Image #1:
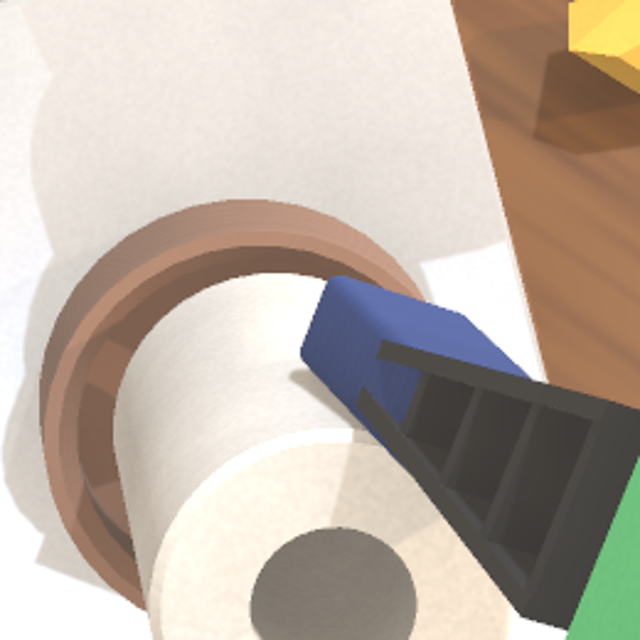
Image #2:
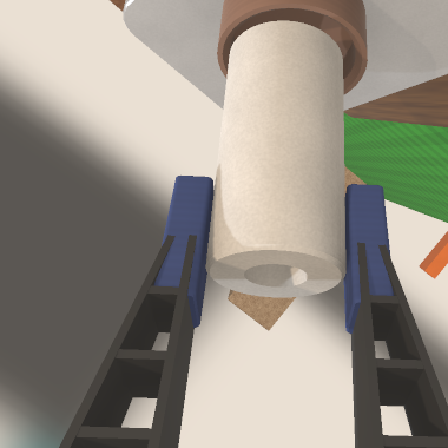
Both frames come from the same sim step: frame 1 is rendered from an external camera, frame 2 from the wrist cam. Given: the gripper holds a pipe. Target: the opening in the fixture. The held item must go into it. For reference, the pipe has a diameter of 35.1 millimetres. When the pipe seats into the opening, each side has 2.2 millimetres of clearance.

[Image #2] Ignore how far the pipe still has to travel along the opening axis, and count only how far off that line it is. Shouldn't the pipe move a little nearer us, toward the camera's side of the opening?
No
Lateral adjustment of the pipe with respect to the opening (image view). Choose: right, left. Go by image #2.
Right
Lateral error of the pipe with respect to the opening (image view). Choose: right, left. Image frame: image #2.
Left
